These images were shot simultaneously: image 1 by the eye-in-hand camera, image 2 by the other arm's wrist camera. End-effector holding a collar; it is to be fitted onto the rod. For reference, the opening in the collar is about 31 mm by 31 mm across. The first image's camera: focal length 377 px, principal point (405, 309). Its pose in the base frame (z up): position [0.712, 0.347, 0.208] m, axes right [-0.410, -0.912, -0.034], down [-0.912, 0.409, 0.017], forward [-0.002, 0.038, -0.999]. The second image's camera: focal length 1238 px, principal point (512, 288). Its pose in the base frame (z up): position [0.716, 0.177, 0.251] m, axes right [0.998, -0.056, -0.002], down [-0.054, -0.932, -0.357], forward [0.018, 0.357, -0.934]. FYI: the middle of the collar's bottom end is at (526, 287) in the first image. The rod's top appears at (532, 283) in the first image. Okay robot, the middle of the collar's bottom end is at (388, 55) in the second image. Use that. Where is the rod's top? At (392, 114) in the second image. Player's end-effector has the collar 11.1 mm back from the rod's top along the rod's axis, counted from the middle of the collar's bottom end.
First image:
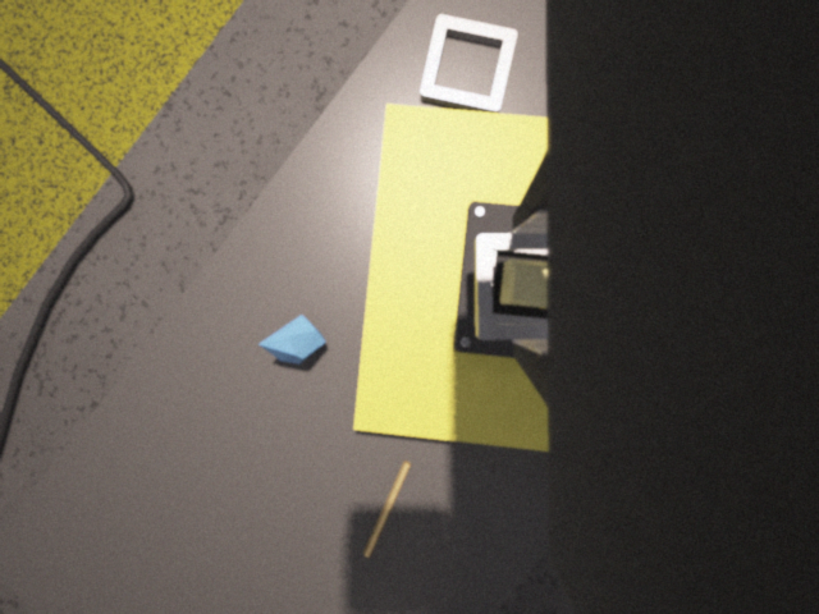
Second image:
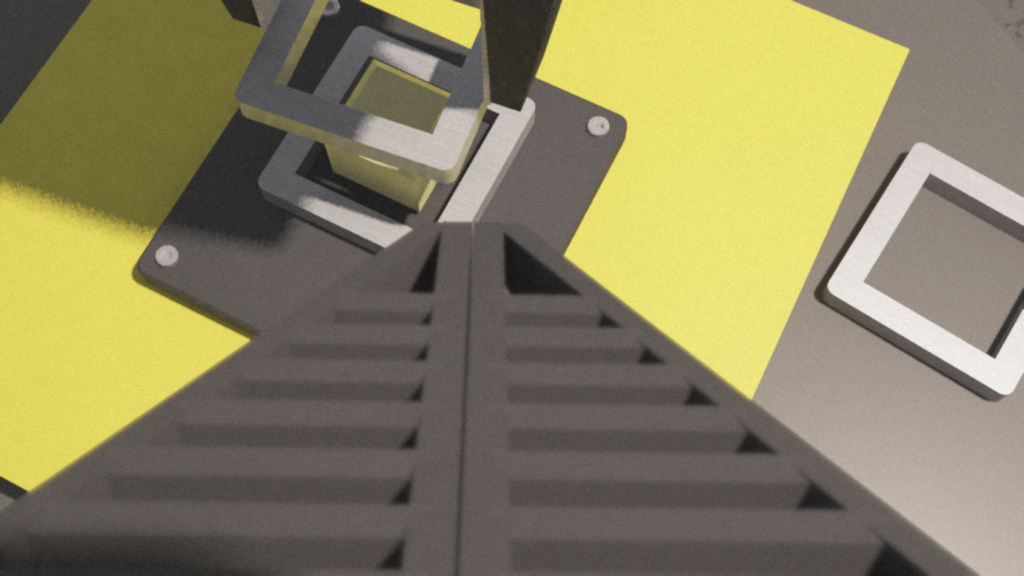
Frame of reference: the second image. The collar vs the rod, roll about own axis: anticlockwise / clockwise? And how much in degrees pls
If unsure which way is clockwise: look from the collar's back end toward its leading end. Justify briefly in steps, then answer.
Across its leading end, its midline runs from (284, 22) to (494, 90)
Matched to the rod, that would run from (290, 12) to (489, 100)
So it's rolled about 7° anticlockwise
=> anticlockwise, 7 deg

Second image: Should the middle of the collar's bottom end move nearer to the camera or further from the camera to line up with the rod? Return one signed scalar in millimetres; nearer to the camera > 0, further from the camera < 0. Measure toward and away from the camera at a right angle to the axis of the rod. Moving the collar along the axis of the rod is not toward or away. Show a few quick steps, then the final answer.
The second image: leading end at (388, 55), rod at (392, 114)
The first image: leading end at (526, 287), rod at (532, 283)
Let g be the gap along the axis, d the offset away from the second image's camera, and s the offset to the right in the second image
s ≈ 1.2 mm
In the second image it looks 10.8 mm out along the axis: 0.49 g + 0.87 d = 10.8
In the first image it looks -2.7 mm out along the axis: 0.29 g - 0.88 d - 0.36 s = -2.7
Solving: g = 11.0 mm, d = 6.2 mm
=> 6.2
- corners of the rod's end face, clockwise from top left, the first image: (516, 263), (553, 266), (549, 303), (512, 299)
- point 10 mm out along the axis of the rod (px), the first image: (540, 282)
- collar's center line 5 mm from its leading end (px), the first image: (530, 286)
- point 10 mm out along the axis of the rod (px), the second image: (387, 88)
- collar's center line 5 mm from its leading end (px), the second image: (385, 41)
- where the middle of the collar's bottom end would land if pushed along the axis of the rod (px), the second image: (393, 85)
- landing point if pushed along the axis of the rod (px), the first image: (519, 288)

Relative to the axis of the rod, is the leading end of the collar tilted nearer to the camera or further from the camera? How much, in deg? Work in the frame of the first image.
0 deg

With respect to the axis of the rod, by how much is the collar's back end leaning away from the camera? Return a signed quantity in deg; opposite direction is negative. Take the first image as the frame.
0
